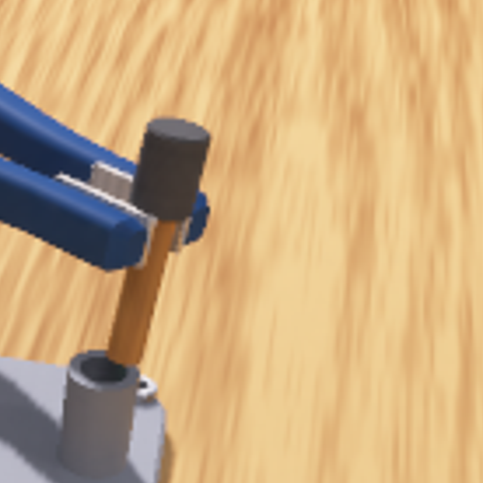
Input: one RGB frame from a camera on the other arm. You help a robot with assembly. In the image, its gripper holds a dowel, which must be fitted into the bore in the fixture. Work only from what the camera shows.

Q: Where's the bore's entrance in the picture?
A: x=103, y=369

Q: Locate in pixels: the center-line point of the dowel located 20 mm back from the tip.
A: x=151, y=241

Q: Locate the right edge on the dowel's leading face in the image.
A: x=141, y=360

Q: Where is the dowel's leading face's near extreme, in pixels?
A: x=122, y=364

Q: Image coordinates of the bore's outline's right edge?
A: x=127, y=373

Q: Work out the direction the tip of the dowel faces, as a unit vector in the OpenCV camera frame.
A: [-0.13, 0.89, 0.45]

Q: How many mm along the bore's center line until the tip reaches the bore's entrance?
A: 4.4 mm

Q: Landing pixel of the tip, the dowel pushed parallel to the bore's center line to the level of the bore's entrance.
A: x=120, y=379

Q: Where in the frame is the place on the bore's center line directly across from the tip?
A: x=106, y=347

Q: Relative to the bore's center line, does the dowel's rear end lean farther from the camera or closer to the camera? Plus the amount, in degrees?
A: 7 deg farther

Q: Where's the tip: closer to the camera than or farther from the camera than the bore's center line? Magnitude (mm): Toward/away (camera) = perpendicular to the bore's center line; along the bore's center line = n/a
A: 2.1 mm closer

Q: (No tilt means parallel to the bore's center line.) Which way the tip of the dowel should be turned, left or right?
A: It should be turned to the right.

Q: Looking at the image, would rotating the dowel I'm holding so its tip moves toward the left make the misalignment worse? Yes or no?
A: Yes
